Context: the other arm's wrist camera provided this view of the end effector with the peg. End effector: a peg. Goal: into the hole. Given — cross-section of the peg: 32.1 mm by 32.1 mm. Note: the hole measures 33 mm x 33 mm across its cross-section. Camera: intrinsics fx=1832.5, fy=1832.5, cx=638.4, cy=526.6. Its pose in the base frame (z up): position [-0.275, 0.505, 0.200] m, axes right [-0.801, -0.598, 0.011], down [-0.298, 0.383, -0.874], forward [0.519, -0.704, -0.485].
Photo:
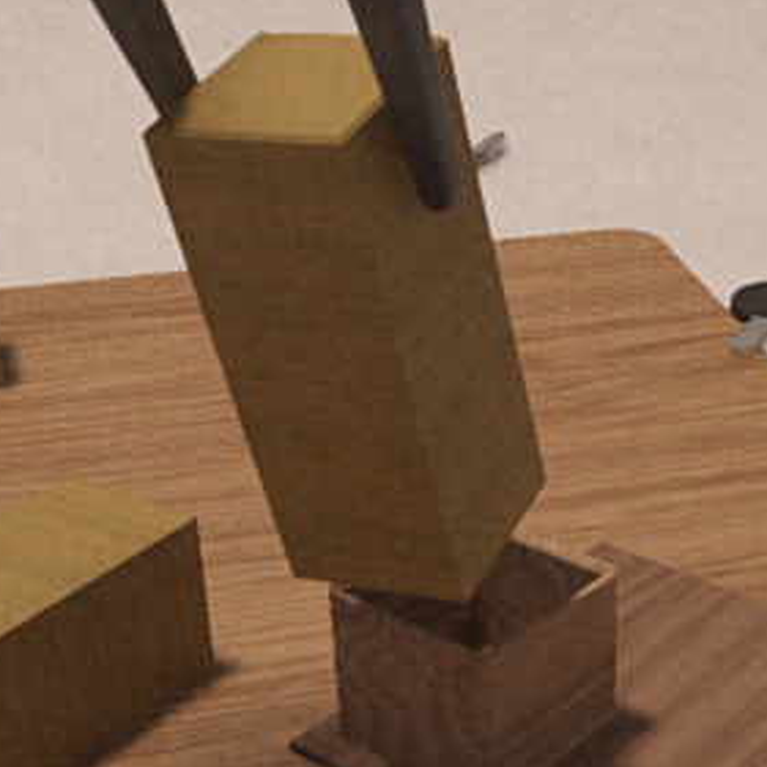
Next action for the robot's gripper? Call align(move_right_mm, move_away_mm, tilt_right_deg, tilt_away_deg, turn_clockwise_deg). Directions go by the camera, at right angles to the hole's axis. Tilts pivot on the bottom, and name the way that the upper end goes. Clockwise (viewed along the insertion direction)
align(8.2, 9.9, 10, 8, 15)

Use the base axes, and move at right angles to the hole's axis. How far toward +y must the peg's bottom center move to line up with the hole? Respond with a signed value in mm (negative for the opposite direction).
-12.8

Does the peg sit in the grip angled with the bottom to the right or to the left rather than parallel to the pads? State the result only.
right

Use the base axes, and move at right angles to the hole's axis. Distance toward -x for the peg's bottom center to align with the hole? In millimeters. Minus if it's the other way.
-0.8

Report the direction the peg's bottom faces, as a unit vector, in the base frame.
[-0.03, -0.22, -0.97]

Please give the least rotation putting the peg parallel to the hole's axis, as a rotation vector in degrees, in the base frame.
[13, -2, 0]

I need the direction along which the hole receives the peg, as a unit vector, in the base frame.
[0.00, 0.00, -1.00]
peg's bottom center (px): (423,532)
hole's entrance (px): (473,579)
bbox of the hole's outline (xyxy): [340, 516, 604, 650]
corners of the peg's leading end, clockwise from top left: (385,468), (541,487), (465,603), (301,578)
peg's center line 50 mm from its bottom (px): (351,275)
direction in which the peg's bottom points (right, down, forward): [0.15, 0.78, 0.61]
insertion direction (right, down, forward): [-0.01, 0.87, 0.48]
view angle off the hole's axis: 59 deg
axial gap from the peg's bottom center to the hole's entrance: 15.5 mm
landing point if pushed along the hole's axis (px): (427,610)
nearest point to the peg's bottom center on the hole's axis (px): (470,502)
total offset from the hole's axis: 12.9 mm
